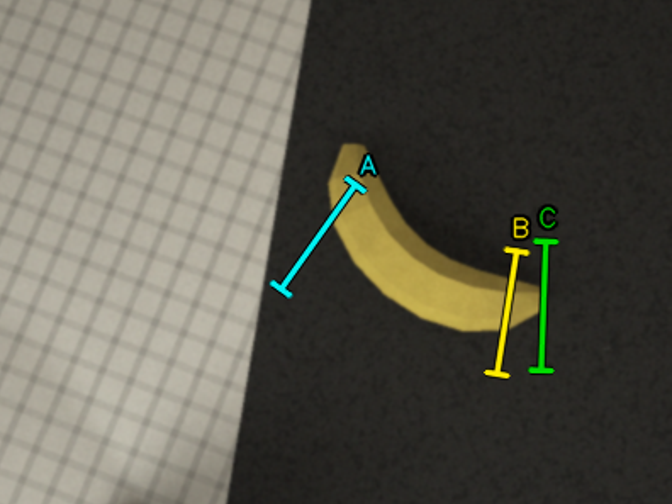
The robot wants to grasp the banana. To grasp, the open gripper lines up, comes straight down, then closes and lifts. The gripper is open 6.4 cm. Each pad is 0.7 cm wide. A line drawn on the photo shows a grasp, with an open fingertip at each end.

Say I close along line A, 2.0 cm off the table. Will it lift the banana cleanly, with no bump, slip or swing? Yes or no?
No
